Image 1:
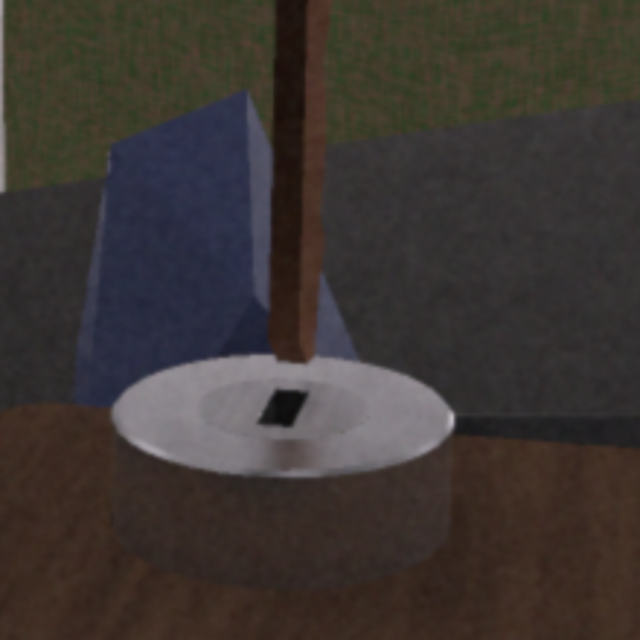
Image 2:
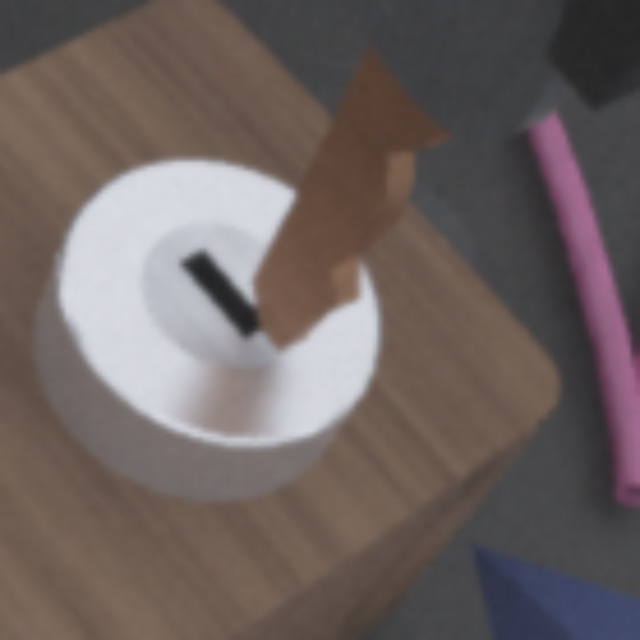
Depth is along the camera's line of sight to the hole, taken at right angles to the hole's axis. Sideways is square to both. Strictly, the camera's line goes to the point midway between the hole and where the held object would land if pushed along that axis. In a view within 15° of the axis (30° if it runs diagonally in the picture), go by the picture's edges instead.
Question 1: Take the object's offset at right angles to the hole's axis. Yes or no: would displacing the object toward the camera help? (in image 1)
Yes

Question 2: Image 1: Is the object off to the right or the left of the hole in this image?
The right

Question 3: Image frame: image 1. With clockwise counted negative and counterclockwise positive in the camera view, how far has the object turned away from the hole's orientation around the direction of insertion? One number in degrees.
-5°
